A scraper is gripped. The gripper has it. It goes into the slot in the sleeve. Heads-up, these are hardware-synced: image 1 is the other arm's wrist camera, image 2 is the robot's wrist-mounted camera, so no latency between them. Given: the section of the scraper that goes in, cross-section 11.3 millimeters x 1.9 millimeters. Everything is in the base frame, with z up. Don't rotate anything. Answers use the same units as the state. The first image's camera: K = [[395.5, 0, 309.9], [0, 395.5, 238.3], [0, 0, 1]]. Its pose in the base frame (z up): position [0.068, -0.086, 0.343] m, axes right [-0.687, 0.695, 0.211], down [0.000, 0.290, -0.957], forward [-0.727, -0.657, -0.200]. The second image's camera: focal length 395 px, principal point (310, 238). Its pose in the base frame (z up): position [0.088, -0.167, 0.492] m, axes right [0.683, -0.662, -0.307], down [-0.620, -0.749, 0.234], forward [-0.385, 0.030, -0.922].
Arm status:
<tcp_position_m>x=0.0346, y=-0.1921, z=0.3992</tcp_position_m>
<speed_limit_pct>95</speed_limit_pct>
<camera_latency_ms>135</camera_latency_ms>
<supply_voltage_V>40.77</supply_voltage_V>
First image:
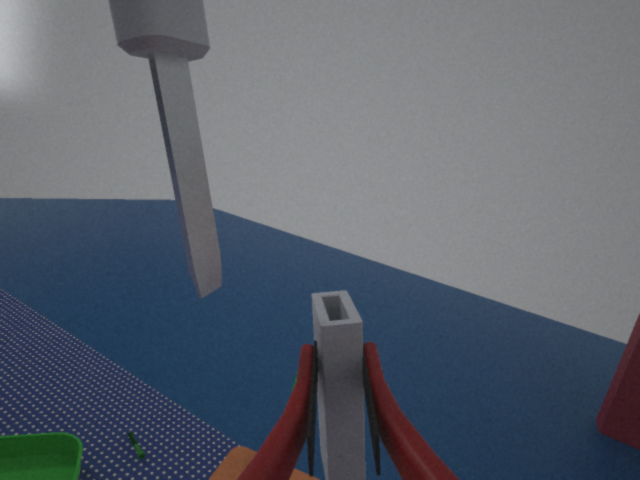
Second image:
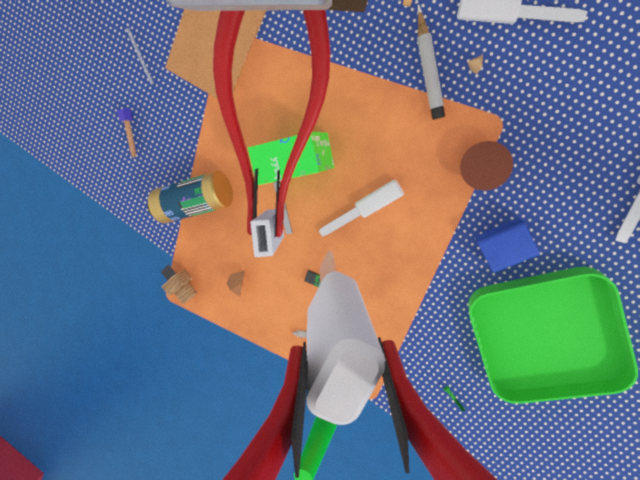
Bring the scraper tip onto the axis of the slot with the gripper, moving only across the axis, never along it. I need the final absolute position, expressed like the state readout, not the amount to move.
x=0.0177, y=-0.1627, z=0.4075
